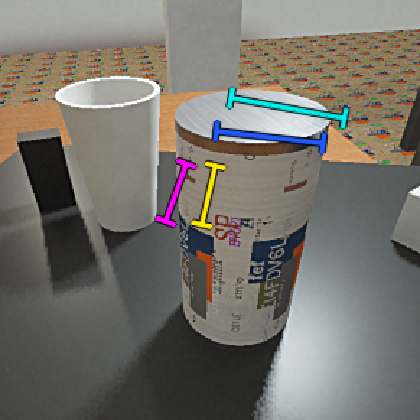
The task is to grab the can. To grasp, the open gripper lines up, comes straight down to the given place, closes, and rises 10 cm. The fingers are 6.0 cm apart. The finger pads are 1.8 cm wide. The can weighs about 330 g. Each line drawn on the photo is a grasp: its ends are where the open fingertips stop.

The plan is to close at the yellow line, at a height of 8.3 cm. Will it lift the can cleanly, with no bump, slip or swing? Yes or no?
No
